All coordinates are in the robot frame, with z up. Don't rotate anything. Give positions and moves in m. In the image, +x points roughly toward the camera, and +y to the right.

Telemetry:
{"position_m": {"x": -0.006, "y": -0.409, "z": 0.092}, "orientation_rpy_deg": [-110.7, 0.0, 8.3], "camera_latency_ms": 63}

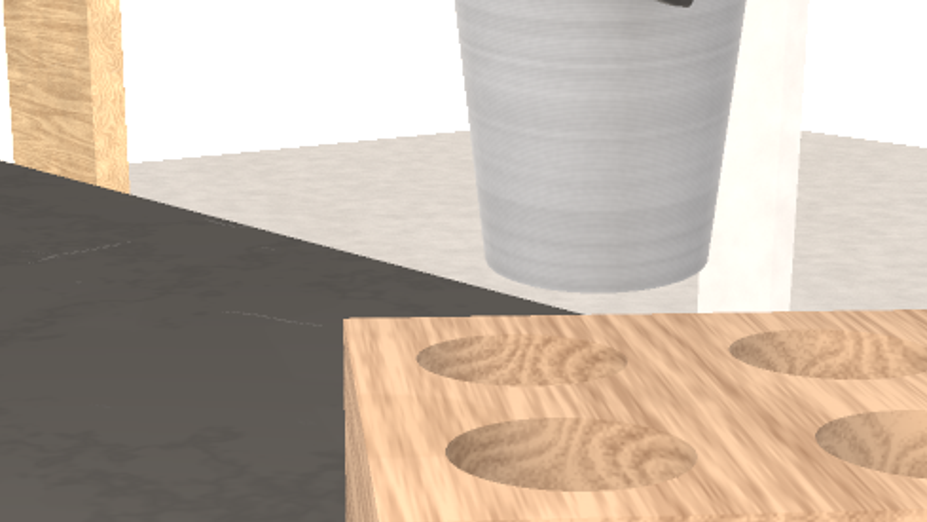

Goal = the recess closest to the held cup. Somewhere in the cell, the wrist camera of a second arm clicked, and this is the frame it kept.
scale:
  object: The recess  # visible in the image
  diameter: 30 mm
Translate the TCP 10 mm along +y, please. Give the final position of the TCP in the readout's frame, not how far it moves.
{"x": -0.006, "y": -0.399, "z": 0.092}
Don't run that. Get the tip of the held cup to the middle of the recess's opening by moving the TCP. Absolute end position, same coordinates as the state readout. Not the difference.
{"x": 0.003, "y": -0.413, "z": 0.070}
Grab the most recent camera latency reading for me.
63 ms
